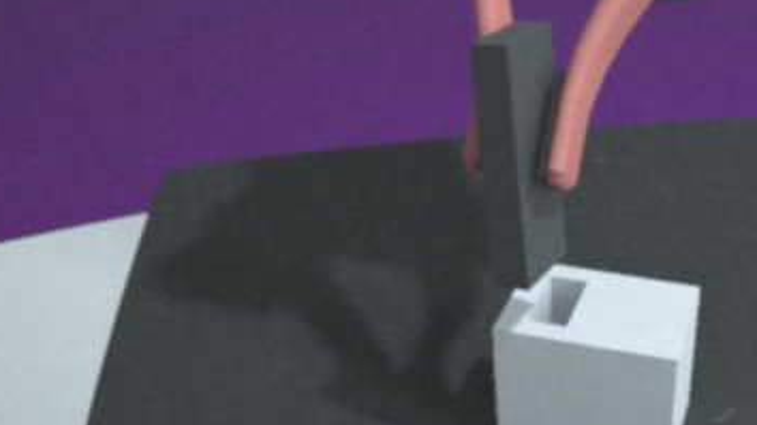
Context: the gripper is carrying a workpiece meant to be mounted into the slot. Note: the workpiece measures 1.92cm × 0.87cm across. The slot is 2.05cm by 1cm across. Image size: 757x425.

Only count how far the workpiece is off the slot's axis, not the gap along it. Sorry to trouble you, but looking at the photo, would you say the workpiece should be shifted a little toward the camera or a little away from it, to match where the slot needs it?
away
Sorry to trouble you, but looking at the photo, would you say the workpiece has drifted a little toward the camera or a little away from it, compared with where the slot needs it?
toward
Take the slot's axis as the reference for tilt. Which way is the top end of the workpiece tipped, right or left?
It's tipped left.
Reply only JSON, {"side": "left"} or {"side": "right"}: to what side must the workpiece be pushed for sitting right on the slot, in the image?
{"side": "right"}
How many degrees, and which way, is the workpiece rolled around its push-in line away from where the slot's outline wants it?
9° clockwise.
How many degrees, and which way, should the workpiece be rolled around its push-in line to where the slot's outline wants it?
9° counterclockwise.
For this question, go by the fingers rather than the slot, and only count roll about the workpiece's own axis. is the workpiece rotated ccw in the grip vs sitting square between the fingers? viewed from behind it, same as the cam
no
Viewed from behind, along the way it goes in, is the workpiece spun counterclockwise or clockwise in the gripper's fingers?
clockwise
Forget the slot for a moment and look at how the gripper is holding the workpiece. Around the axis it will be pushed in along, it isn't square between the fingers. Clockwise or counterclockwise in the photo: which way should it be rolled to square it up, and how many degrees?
counterclockwise, 9 degrees
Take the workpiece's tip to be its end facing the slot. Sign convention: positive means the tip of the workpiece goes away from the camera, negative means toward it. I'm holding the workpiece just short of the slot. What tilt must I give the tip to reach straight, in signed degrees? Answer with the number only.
5
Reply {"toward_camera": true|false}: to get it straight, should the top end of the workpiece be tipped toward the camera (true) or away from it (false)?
{"toward_camera": true}
